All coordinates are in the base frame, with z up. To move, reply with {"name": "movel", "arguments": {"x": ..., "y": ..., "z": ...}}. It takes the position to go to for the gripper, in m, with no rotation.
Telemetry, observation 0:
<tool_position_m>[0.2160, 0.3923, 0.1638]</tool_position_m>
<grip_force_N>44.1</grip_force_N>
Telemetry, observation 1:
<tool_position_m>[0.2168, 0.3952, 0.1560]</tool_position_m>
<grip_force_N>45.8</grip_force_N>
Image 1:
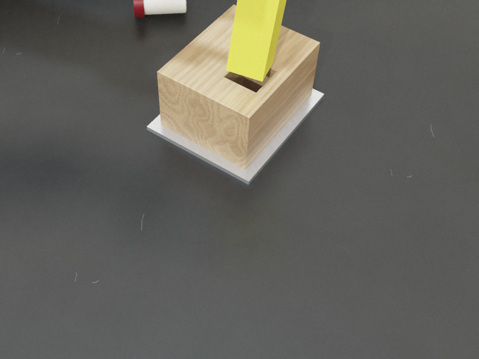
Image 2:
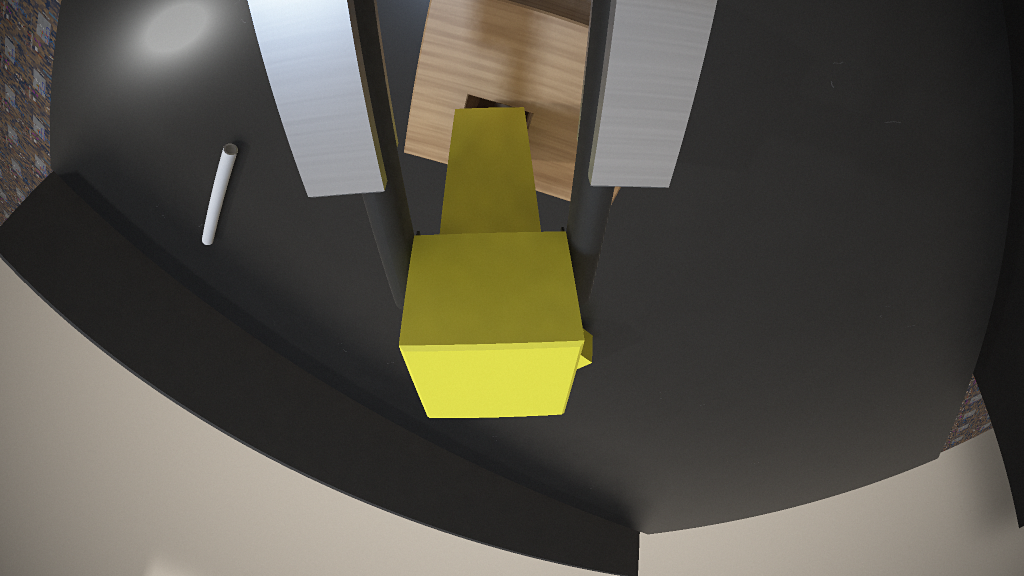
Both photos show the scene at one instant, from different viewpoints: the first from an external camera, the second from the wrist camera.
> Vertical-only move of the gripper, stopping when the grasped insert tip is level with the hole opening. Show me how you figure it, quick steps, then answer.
Now at [0.2168, 0.3952, 0.1560]
Move by [0.0000, 0.0000, -0.0069]
x: 0.2168 + 0.0000 = 0.2168
y: 0.3952 + 0.0000 = 0.3952
z: 0.1560 - 0.0069 = 0.1491
Answer: {"name": "movel", "arguments": {"x": 0.2168, "y": 0.3952, "z": 0.1491}}

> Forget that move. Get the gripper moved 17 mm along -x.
{"name": "movel", "arguments": {"x": 0.1998, "y": 0.3952, "z": 0.1560}}

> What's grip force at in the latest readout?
45.8 N
